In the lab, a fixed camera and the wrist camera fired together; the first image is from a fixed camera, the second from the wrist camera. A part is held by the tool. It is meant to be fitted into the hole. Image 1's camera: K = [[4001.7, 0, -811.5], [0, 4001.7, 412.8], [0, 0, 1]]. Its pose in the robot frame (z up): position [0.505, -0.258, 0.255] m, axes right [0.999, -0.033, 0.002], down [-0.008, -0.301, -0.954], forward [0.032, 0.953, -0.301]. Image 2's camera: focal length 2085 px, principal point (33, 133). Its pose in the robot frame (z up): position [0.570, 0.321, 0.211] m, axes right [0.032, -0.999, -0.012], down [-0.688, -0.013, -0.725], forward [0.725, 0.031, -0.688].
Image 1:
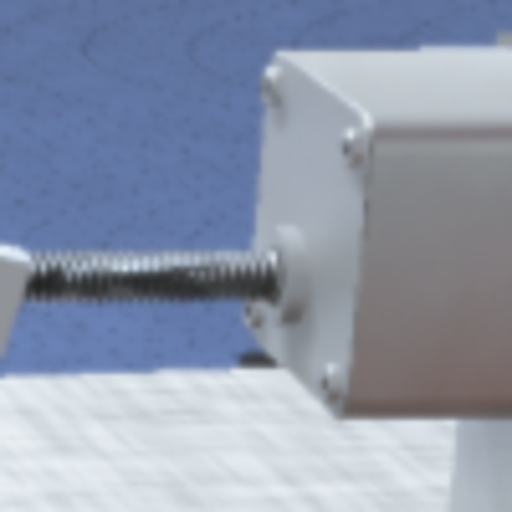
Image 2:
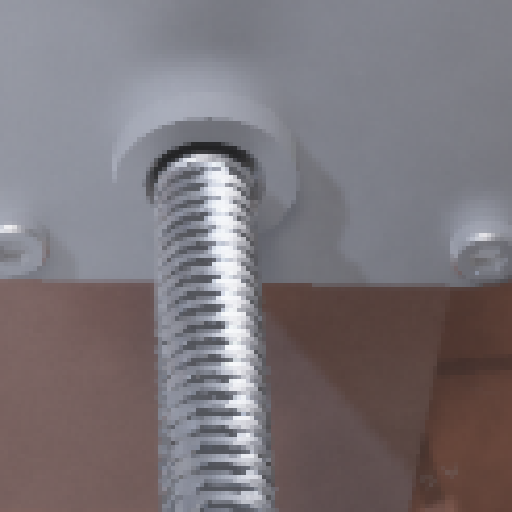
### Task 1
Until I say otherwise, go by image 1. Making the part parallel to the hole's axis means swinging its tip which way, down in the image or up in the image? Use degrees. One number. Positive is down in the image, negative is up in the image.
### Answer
0
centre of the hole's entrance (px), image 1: (273, 276)
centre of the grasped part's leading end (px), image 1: (272, 276)
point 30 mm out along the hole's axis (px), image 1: (74, 278)
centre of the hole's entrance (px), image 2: (205, 184)
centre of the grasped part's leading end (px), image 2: (204, 186)
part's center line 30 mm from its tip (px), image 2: (217, 498)
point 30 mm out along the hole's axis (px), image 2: (217, 497)
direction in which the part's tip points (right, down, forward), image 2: [0.03, -0.69, 0.73]
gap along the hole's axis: 0.2 mm
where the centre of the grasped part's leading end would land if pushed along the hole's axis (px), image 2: (204, 184)
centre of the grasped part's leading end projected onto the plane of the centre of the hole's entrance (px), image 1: (273, 276)
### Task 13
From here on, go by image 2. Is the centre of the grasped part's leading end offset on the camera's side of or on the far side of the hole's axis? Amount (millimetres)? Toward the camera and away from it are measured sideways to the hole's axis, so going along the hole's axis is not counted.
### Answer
0.0 mm
